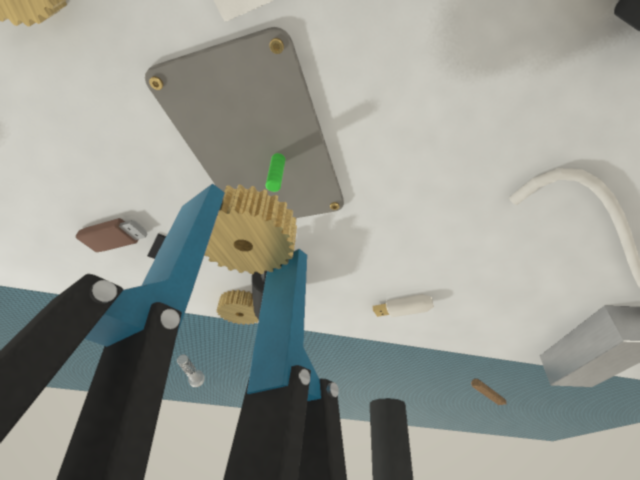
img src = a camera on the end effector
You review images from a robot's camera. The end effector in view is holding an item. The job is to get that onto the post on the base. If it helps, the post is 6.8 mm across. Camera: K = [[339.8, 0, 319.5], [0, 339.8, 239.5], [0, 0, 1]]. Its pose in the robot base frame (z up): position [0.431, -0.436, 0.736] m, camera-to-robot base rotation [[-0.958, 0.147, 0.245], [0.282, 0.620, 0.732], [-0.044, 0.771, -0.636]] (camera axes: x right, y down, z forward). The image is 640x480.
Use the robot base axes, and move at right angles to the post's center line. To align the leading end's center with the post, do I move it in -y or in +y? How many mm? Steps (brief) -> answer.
Move right ≈ 6.6 mm, along [-0.84, 0.54, 0.00]
Move away from the camera ≈ 2.9 mm, along [0.54, 0.84, 0.00]
y: 6.6 × 0.54 + 2.9 × 0.84 = 6.0 mm
So: 6.0 mm +y

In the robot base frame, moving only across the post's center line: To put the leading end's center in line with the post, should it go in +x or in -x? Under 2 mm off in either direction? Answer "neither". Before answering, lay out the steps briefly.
Move right ≈ 6.6 mm, along [-0.84, 0.54, 0.00]
Move away from the camera ≈ 2.9 mm, along [0.54, 0.84, 0.00]
x: 6.6 × -0.84 + 2.9 × 0.54 = -4.0 mm
So: -x

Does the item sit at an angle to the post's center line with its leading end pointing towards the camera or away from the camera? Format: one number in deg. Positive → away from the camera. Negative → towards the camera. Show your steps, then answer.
Leading end at [249, 221]
10 mm back along its center line: [244, 240]
If it were straight, that would be at [244, 240]
The difference has a component of 0.0 px towards the camera
At about 1.63 px/mm, that's 0.0 / 1.63 = 0.0 mm
Its tail end leans asin(0.0 / 10) = 0° that way
So: 0

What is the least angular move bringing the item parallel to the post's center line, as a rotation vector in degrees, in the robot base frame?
[0, 0, 0]

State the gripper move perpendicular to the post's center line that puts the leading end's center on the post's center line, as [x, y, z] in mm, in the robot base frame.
[-4.0, 6.0, 0.0]

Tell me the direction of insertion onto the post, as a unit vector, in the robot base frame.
[0.00, 0.00, -1.00]

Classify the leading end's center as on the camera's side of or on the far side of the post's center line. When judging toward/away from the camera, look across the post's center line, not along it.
camera's side

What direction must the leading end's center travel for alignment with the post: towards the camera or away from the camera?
away

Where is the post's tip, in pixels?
[272, 187]

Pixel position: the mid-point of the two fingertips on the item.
[249, 232]

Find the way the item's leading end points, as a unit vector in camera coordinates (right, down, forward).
[0.04, -0.77, 0.64]

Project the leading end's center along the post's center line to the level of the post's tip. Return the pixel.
[259, 179]

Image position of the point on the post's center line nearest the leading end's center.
[264, 229]
